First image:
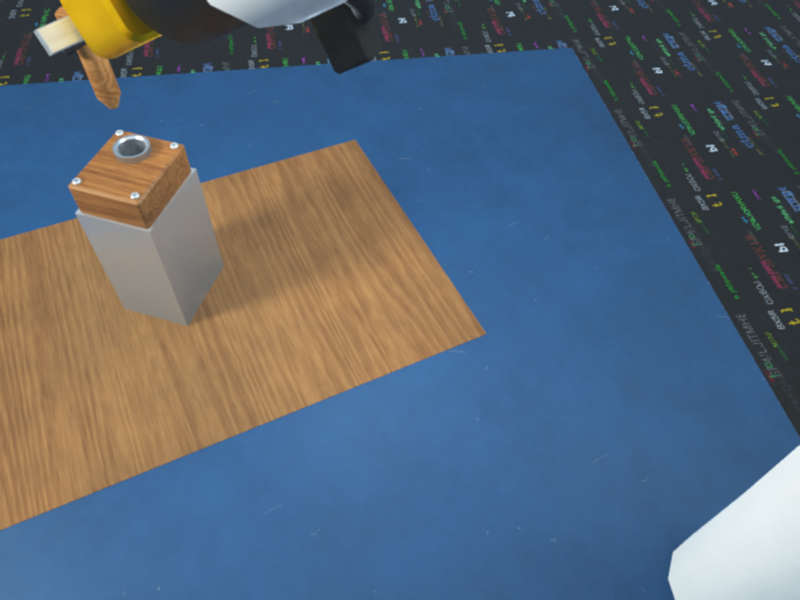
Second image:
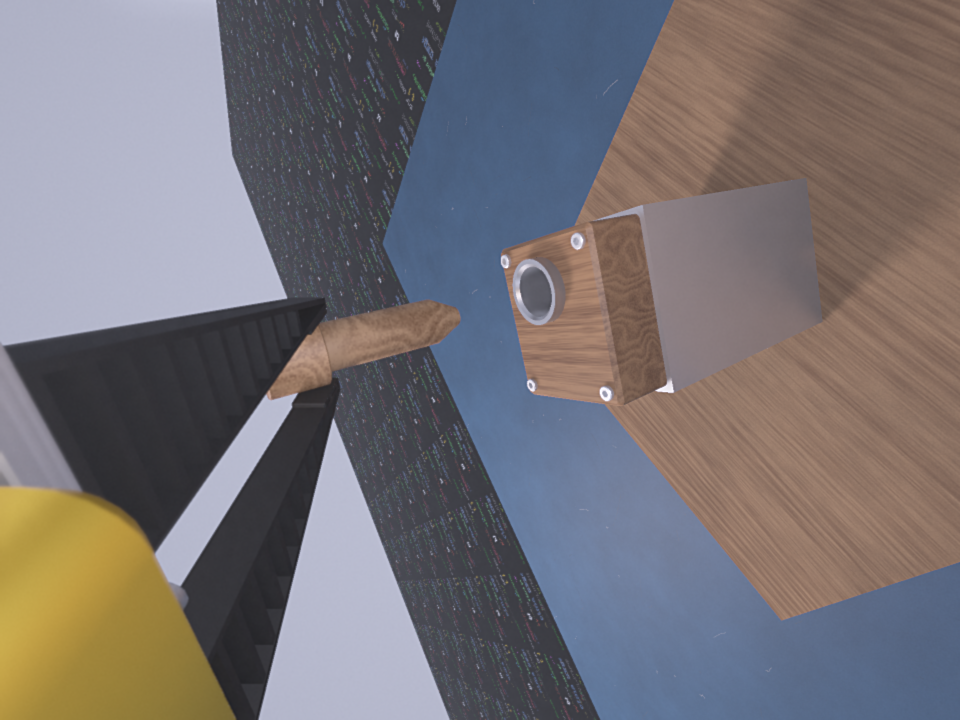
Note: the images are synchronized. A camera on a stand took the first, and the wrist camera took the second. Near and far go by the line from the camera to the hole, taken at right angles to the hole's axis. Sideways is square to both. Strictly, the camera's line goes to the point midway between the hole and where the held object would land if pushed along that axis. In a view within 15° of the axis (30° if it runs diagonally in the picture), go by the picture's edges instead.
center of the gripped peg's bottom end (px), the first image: (113, 106)
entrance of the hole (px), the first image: (131, 146)
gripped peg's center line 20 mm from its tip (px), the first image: (103, 80)
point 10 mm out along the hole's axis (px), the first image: (127, 135)
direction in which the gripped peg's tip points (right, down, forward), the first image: [0.00, 0.62, 0.78]
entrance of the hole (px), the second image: (532, 292)
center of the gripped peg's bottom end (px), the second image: (456, 315)
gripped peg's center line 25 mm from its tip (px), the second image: (391, 331)
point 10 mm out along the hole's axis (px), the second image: (512, 297)
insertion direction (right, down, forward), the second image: [0.83, -0.27, 0.48]
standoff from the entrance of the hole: 35.1 mm
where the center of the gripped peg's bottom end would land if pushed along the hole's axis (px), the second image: (531, 296)
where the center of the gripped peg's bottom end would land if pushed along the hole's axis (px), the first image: (128, 147)
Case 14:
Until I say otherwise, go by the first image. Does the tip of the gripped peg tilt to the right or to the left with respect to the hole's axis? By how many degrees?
1.0 degrees right
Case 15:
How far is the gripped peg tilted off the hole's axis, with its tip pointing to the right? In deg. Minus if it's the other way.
+1.0
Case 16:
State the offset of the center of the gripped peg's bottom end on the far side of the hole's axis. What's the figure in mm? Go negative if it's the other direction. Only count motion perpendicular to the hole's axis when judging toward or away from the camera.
-0.2
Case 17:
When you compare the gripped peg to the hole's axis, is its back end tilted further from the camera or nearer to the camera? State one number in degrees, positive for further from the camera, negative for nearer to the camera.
+2.0
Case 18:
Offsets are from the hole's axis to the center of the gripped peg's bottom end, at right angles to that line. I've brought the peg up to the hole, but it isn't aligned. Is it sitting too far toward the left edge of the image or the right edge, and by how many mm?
The left edge, 1.6 mm
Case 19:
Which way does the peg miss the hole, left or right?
left
